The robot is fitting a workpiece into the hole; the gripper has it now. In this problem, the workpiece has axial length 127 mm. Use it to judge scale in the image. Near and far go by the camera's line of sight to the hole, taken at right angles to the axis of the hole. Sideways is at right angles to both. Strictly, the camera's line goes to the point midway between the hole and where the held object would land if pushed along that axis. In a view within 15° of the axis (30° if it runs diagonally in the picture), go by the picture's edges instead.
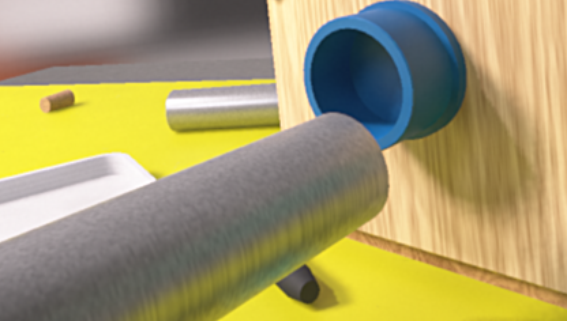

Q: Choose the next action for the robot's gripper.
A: Move the workpiece 17.0 mm up in the image and 2.9 mm farther from the camera. Then slide it straight in.

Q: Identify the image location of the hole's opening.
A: x=353, y=85

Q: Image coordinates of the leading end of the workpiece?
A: x=342, y=167

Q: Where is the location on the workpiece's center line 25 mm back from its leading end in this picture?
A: x=264, y=208

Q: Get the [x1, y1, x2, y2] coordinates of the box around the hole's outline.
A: [310, 28, 402, 141]

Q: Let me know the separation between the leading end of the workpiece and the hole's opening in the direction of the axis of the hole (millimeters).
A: 18.7

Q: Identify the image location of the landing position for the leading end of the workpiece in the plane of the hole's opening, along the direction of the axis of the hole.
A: x=389, y=143
